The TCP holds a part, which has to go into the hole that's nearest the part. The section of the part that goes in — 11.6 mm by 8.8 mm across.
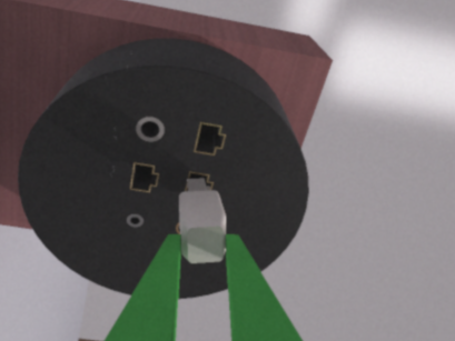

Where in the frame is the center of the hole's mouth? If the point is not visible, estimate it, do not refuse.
[196, 186]
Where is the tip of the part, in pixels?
[195, 192]
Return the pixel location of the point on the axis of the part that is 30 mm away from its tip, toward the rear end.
[203, 233]
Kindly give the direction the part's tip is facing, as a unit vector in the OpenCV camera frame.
[-0.08, -0.17, 0.98]
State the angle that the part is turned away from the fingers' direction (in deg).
12 degrees
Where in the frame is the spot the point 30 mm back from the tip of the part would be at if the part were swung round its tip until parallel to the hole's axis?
[195, 253]
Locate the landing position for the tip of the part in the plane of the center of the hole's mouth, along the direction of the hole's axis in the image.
[195, 187]
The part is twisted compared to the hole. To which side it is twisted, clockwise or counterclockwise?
Counterclockwise
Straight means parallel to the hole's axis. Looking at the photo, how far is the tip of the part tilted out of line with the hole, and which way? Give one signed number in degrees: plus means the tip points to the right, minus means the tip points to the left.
-5°
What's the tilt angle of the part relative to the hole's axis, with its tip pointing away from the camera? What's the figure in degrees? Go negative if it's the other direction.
15
